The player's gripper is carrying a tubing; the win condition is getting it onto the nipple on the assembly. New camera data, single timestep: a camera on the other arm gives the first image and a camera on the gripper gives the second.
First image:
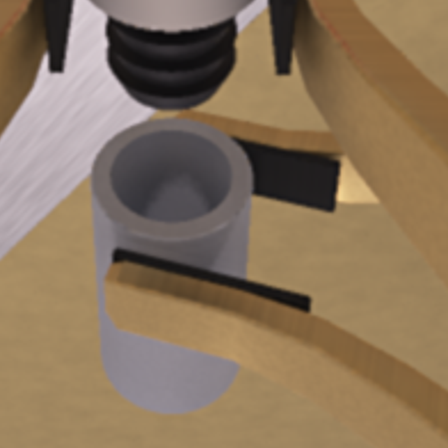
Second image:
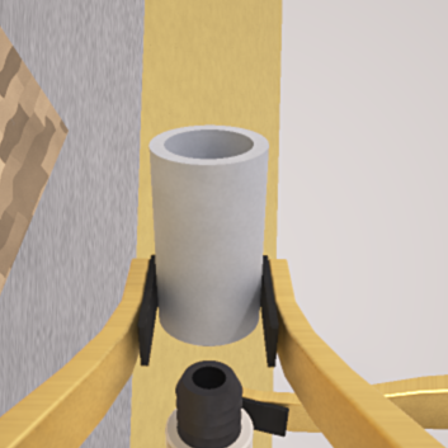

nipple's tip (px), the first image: (171, 75)
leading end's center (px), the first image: (171, 174)
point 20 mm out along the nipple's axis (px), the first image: (171, 181)
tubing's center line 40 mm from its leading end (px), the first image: (171, 346)
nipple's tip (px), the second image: (209, 377)
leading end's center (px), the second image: (209, 315)
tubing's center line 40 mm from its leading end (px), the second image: (208, 145)
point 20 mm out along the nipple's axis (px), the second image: (209, 310)
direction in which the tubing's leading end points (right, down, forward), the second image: [0.01, 0.85, 0.53]
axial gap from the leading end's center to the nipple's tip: 18 mm
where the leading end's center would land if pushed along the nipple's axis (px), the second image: (209, 377)
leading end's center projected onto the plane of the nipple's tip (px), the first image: (171, 75)
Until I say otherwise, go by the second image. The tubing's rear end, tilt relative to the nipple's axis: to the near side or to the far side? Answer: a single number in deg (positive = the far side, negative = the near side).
0
